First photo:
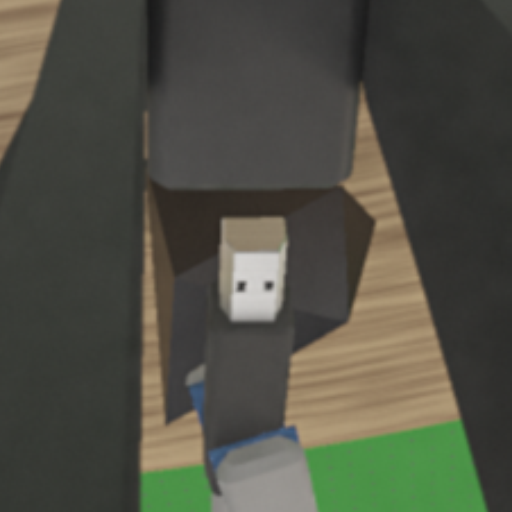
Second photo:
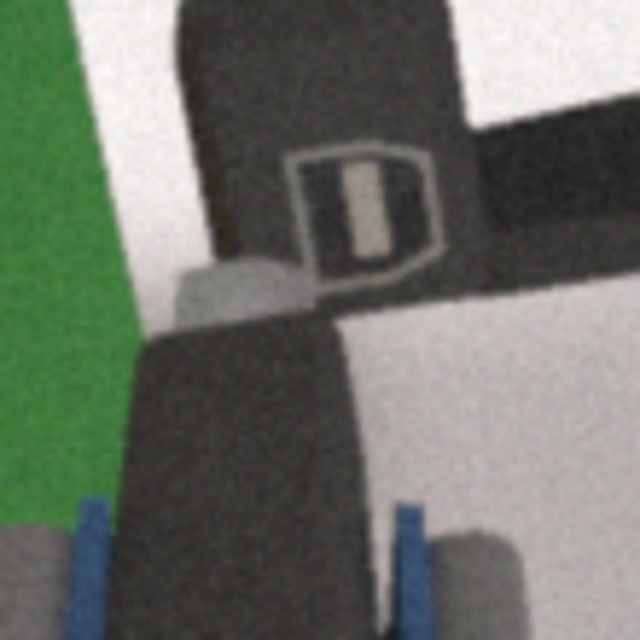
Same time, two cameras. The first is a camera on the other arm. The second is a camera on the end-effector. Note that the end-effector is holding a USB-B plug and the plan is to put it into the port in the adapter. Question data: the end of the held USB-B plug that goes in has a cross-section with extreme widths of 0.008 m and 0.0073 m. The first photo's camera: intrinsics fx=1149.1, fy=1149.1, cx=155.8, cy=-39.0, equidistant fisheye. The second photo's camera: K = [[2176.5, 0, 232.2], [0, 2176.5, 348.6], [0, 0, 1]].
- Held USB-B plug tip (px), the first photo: [255, 234]
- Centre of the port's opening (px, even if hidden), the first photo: [275, 160]
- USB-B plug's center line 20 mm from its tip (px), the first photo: [247, 346]
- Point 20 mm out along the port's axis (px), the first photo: [266, 291]
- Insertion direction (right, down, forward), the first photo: [0.00, -0.91, -0.42]
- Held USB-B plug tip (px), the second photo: [252, 320]
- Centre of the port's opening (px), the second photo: [367, 214]
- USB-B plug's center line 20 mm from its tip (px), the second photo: [250, 481]
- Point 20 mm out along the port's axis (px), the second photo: [383, 340]
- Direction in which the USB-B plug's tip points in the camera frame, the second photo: [0.01, -0.42, 0.91]
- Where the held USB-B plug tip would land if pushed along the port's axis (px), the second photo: [252, 218]
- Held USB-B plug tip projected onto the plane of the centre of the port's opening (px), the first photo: [261, 126]
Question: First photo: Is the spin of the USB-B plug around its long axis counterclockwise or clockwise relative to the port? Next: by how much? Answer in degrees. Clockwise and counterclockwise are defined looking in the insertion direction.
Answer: 0°
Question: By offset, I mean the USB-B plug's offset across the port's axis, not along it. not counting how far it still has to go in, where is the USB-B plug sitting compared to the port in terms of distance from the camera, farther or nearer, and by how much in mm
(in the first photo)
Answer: farther, 7.2 mm
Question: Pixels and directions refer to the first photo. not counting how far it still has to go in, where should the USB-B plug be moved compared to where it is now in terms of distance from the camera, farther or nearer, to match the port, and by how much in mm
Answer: nearer, 7.2 mm
